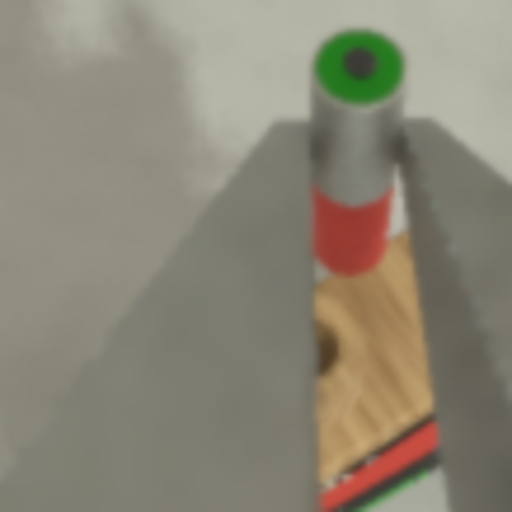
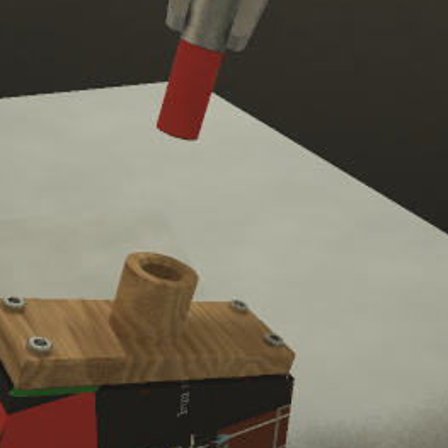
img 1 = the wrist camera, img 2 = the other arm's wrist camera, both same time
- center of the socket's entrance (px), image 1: (305, 346)
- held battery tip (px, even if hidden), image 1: (348, 242)
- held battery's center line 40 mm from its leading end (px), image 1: (358, 86)
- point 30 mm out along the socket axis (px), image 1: (303, 274)
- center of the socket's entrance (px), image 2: (162, 268)
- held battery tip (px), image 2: (176, 133)
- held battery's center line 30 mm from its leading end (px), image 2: (212, 9)
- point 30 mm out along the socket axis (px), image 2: (194, 163)
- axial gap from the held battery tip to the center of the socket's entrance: 36.2 mm
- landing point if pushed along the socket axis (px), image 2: (138, 264)
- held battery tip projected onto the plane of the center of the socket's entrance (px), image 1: (343, 333)
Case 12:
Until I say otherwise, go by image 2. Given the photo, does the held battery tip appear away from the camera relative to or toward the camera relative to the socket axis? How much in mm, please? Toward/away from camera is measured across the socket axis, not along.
toward, 2.1 mm
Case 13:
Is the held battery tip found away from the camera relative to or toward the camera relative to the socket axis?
toward
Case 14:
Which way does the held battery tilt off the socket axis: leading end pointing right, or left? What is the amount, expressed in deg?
0 degrees
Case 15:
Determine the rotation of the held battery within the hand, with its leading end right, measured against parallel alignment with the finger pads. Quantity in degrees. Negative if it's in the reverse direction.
0
